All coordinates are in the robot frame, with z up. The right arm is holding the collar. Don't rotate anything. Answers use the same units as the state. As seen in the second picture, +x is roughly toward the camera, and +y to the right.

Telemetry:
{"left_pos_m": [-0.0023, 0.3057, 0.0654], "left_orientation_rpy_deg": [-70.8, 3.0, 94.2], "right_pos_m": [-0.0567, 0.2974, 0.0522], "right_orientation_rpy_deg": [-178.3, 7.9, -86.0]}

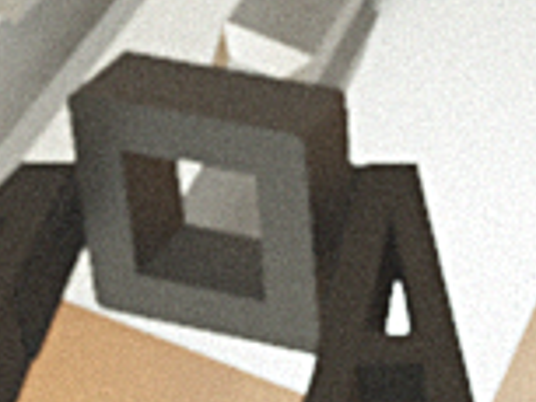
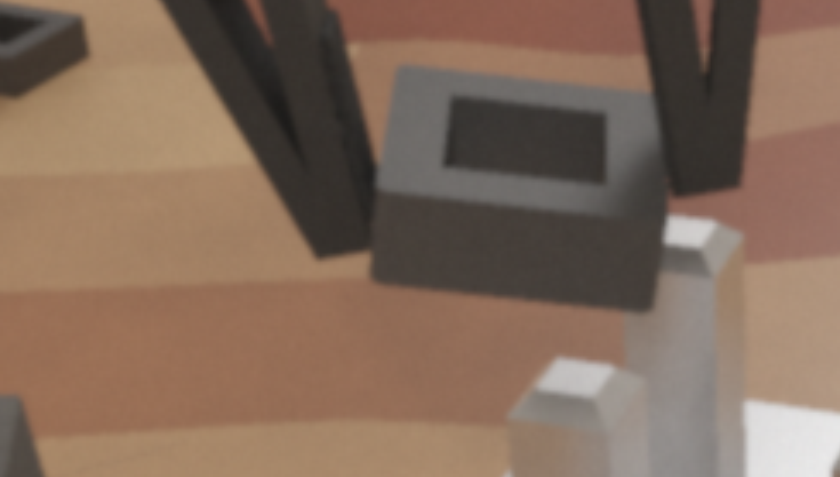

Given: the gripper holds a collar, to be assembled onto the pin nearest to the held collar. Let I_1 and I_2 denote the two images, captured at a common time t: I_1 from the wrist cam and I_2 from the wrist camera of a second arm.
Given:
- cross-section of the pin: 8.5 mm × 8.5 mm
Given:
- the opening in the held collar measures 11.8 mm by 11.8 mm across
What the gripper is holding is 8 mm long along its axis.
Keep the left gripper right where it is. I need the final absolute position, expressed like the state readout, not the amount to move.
[-0.0023, 0.3057, 0.0654]
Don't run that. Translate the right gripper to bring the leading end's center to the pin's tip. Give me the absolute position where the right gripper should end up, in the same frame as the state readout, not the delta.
[-0.0569, 0.3012, 0.0393]
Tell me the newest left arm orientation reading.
[-70.8, 3.0, 94.2]
